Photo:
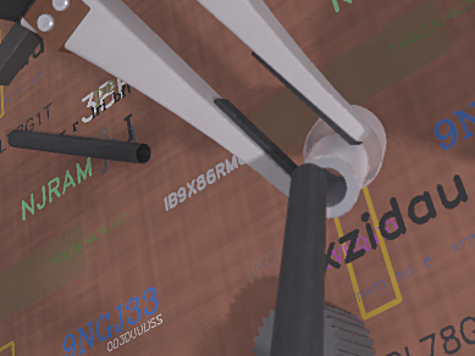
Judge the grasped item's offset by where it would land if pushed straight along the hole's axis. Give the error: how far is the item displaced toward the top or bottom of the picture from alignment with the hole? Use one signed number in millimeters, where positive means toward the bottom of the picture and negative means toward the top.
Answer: -1.9 mm

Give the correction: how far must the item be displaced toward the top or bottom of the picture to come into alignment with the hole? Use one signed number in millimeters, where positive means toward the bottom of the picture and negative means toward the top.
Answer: +1.9 mm

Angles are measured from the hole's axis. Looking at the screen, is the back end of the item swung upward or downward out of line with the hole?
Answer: downward

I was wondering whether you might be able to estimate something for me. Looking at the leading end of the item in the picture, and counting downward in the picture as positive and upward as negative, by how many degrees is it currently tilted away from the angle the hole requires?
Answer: -9°

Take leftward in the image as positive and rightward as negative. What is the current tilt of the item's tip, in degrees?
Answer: 6°

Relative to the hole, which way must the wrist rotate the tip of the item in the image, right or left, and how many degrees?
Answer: Right, 6 degrees

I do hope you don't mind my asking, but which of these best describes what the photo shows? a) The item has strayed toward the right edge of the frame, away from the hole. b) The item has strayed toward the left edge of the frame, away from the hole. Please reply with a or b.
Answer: b

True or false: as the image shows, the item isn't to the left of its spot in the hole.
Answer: False

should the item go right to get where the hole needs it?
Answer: yes
